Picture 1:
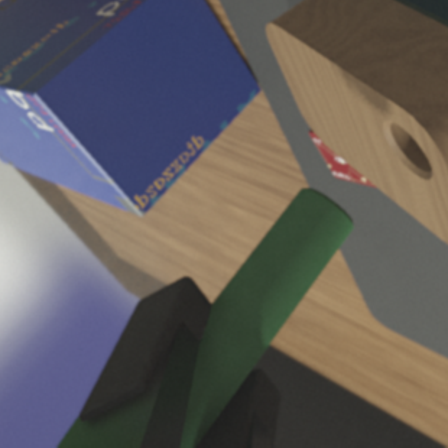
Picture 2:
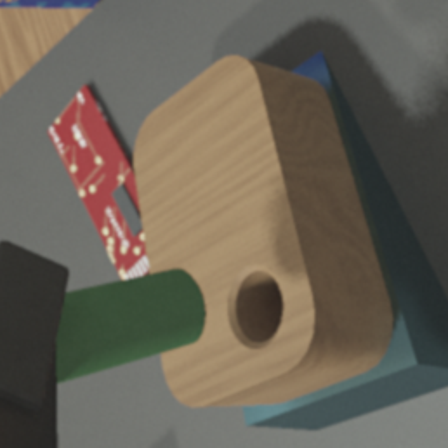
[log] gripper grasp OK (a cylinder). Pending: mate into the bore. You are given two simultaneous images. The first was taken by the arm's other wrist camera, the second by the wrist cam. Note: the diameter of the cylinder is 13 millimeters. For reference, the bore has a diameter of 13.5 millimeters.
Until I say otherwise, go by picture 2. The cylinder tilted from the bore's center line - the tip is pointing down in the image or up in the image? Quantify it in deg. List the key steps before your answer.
Tip at (185, 305)
20 mm back along its center line: (87, 330)
If it were straight, that would be at (90, 299)
The difference has a component of 31.5 px down in the image
At about 6.59 px/mm, that's 31.5 / 6.59 = 4.8 mm
Its tail end leans asin(4.8 / 20) = 14° that way, so its tip points up in the image
=> Up, 14°

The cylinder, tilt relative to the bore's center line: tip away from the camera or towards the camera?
Towards

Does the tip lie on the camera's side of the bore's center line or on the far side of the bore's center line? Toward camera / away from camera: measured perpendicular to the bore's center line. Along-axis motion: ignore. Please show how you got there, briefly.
Picture 2: tip at (185, 305), bore at (254, 306)
Picture 1: tip at (329, 205), bore at (407, 150)
Let g be the gap along the axis, d the offset away from picture 2's camera, and s the offset downward in picture 2
s ≈ 0.6 mm
In picture 2 it looks 12.0 mm out along the axis: 0.72 g + 0.7 d = 12.0
In picture 1 it looks 18.8 mm out along the axis: 0.94 g + 0.31 d - 0.11 s = 18.8
Solving: g = 21.8 mm, d = -5.3 mm
=> Camera's side
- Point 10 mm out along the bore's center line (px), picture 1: (372, 178)
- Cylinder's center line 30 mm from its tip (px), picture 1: (231, 336)
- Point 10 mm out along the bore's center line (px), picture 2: (216, 303)
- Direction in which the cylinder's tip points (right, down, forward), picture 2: [0.79, 0.00, 0.61]
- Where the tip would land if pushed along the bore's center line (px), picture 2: (272, 310)
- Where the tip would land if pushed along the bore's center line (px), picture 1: (409, 141)

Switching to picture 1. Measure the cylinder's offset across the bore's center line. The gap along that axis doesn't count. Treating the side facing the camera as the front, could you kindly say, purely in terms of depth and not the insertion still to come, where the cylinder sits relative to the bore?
In front of it

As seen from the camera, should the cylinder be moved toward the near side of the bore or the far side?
far

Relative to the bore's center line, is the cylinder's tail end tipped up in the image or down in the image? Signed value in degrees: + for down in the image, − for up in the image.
+14

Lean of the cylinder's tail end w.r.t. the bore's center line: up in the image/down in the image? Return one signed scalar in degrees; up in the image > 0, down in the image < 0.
-14
